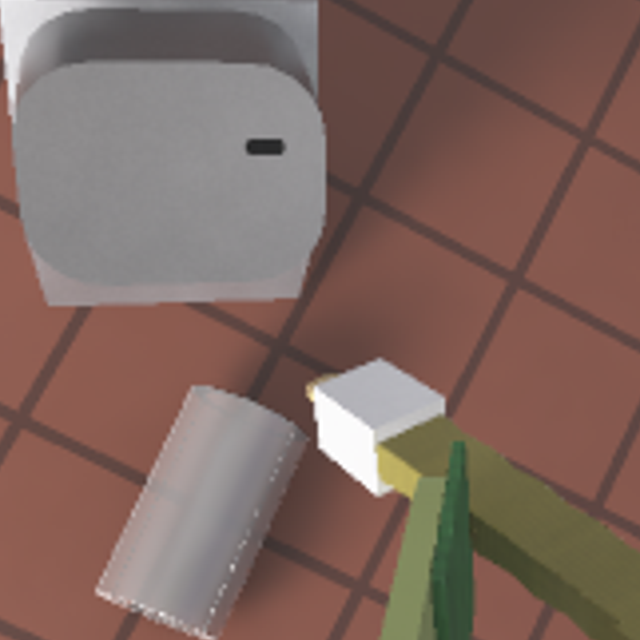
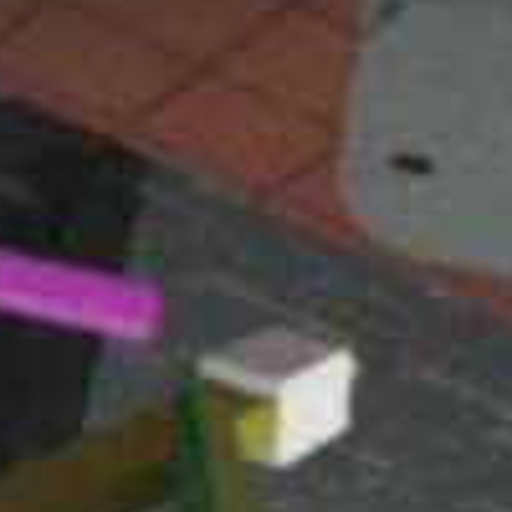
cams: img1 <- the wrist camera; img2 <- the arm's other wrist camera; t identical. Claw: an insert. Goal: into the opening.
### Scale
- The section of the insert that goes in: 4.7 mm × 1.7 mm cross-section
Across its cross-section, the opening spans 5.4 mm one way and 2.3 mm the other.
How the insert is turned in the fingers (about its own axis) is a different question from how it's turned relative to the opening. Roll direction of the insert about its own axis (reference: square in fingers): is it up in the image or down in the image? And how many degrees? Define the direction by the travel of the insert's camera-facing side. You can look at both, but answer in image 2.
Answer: Hard to tell from this view: probably between 7.0° up and 21.0° down. A closer look or another angle would help.
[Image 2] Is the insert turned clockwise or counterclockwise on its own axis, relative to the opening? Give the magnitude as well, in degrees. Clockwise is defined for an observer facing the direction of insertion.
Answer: Can't tell exactly from this view: somewhere between 6.0° clockwise and 22.0° counterclockwise. A closer look or another angle would help.
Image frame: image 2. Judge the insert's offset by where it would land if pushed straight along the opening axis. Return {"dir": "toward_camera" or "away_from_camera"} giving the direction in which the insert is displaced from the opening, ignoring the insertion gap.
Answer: {"dir": "toward_camera"}
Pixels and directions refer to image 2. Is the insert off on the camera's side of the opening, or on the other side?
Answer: the camera's side
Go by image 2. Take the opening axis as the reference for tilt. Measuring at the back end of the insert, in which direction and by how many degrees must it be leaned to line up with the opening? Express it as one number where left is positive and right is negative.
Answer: -27.1°
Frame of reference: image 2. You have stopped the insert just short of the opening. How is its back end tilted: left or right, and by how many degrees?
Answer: Left, 27.1°
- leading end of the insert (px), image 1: (321, 382)
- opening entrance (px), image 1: (265, 147)
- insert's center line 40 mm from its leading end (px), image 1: (578, 566)
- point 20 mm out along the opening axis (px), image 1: (279, 209)
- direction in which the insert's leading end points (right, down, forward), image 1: [-0.68, -0.44, 0.59]
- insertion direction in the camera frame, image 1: [-0.26, -0.55, 0.80]
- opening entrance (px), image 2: (409, 164)
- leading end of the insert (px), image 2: (341, 360)
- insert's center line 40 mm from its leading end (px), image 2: (54, 503)
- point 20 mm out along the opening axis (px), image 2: (390, 224)
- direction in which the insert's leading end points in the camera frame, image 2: [0.68, -0.19, 0.71]
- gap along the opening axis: 60 mm
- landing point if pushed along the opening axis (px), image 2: (406, 151)
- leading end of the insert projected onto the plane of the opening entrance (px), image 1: (270, 157)
